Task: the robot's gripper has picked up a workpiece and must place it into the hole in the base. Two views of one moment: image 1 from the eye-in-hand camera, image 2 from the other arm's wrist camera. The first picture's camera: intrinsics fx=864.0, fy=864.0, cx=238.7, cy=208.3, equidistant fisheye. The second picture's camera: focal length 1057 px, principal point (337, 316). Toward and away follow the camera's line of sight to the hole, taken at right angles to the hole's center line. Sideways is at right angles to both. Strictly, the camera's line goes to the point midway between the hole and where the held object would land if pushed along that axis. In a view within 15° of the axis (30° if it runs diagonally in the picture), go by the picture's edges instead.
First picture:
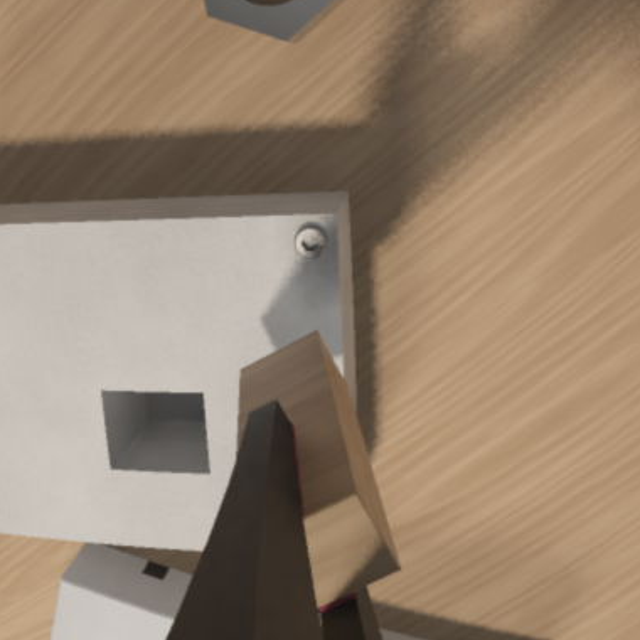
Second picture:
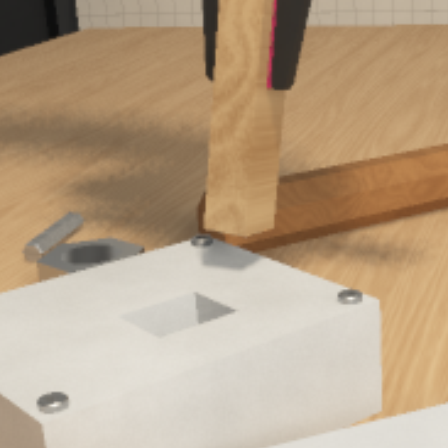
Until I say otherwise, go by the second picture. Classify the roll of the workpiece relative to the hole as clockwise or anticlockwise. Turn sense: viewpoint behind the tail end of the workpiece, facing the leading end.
anticlockwise
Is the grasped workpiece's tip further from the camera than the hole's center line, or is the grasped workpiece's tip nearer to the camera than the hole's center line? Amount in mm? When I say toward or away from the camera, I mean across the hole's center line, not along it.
further, 33.2 mm
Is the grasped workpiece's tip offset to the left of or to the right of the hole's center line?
right
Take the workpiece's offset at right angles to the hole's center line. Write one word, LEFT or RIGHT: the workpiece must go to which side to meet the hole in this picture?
LEFT
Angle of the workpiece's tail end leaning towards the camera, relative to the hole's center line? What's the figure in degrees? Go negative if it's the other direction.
-6
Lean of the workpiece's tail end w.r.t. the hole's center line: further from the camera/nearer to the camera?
further
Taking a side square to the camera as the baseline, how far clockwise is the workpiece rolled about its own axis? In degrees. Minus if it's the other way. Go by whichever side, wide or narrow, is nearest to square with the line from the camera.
28
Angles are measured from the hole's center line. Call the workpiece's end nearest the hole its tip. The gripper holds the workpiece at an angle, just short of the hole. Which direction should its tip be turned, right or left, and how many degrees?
Right, 9 degrees
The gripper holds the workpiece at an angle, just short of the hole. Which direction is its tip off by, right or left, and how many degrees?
Left, 9 degrees
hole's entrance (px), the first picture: (155, 432)
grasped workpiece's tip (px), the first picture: (293, 376)
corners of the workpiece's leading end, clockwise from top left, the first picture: (240, 368), (316, 329), (347, 384), (271, 422)
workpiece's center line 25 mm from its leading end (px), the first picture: (300, 426)
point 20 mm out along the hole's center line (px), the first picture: (127, 471)
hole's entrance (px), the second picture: (177, 313)
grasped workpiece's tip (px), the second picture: (239, 229)
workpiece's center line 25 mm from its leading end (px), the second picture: (246, 141)
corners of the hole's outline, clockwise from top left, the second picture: (117, 316), (194, 291), (238, 311), (159, 338)
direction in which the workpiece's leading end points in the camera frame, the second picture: [-0.10, 0.96, 0.27]
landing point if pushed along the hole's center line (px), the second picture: (242, 265)
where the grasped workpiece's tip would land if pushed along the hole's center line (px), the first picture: (300, 358)
